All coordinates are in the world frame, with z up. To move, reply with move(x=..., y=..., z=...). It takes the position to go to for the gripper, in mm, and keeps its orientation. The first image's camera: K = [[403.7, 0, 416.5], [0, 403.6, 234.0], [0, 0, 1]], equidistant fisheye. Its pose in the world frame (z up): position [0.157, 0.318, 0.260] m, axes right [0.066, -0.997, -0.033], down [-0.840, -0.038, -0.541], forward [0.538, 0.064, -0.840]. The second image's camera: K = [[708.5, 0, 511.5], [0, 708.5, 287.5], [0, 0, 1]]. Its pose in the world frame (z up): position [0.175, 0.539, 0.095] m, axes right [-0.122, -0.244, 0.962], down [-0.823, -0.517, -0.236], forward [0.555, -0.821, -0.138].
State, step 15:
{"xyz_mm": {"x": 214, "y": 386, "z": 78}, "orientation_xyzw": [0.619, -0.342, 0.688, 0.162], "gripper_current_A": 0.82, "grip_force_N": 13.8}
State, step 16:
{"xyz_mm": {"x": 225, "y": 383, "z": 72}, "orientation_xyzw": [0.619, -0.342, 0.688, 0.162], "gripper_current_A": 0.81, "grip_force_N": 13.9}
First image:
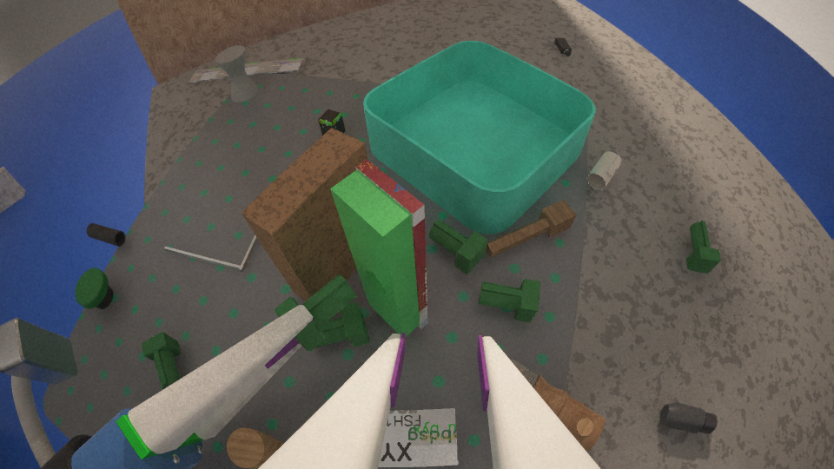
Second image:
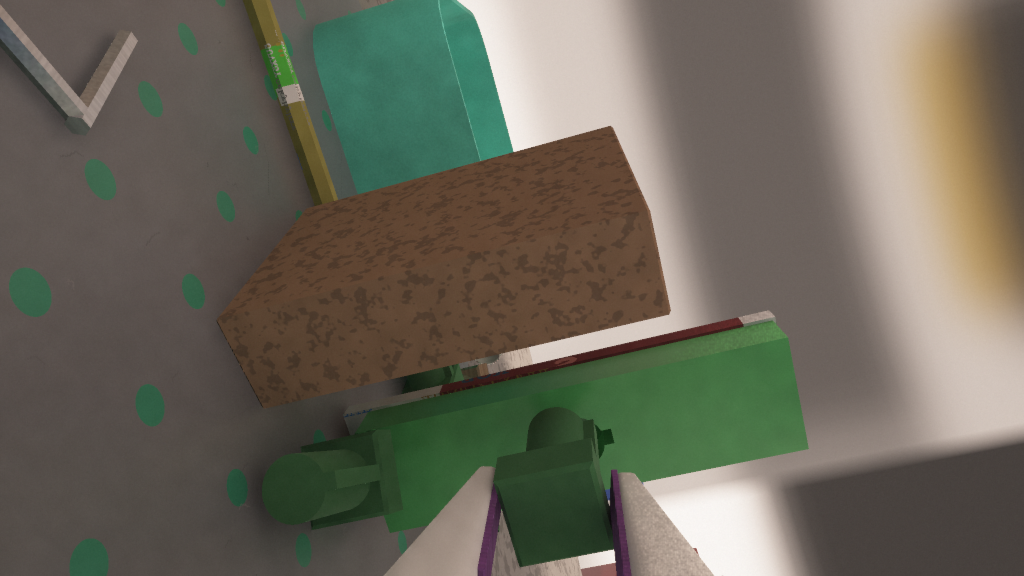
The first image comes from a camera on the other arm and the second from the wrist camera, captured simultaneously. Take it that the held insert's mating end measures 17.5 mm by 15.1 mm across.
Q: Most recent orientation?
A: [0.619, -0.342, 0.688, 0.162]
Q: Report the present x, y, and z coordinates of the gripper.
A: {"x": 225, "y": 383, "z": 72}
